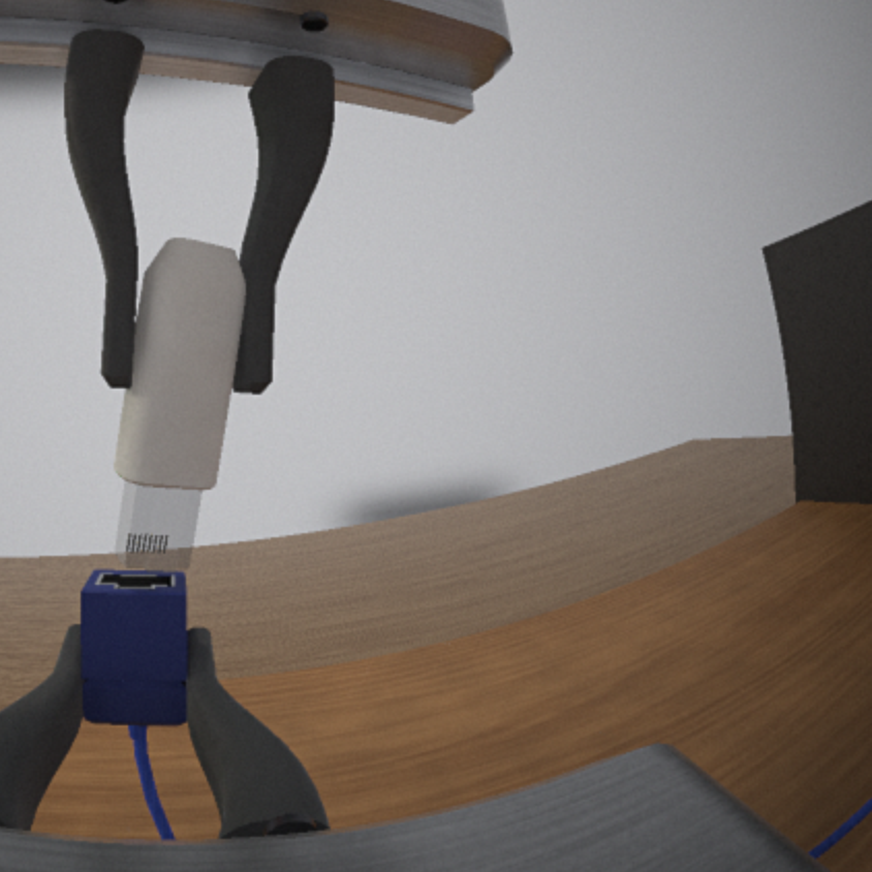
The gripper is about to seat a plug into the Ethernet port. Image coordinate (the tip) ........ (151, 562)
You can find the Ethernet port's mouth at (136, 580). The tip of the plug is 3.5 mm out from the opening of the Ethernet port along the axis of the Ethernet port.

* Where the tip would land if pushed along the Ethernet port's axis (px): (151, 581)

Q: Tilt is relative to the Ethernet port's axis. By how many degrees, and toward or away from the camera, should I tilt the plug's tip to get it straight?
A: 8 degrees, toward the camera.

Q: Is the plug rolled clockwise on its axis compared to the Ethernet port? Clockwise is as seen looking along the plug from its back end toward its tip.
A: No

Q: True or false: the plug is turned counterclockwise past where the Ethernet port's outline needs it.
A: True

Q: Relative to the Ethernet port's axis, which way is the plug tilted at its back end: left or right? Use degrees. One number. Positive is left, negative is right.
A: -8

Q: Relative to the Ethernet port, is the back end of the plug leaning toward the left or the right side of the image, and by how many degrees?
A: Toward the right side, 8 degrees
